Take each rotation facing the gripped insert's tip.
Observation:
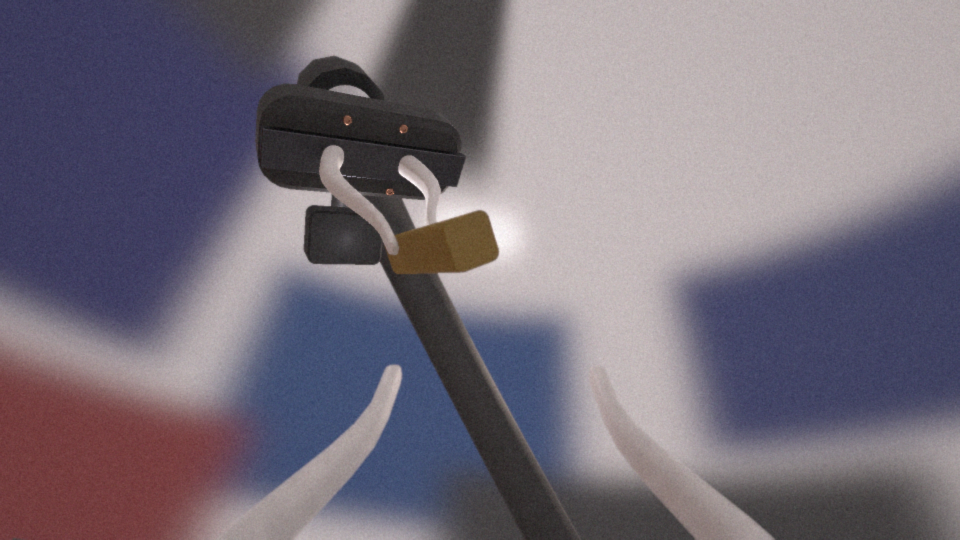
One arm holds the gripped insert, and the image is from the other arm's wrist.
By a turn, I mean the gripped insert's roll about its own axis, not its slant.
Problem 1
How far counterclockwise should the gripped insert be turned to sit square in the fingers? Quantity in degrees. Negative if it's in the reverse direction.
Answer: -19
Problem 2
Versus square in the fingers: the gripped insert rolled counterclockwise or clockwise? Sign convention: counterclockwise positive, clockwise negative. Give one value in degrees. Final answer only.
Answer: 19
